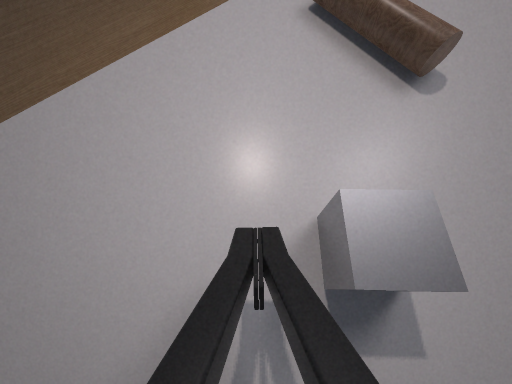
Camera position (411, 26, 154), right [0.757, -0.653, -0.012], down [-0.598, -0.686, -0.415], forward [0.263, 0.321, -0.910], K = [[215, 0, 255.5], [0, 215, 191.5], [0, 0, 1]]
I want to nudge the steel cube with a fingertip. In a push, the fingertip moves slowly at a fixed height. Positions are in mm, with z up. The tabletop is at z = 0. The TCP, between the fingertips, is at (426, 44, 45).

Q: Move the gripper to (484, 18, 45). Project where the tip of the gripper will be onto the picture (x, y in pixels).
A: (369, 204)

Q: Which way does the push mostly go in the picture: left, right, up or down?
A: right

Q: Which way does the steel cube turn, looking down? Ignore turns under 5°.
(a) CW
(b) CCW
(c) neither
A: a
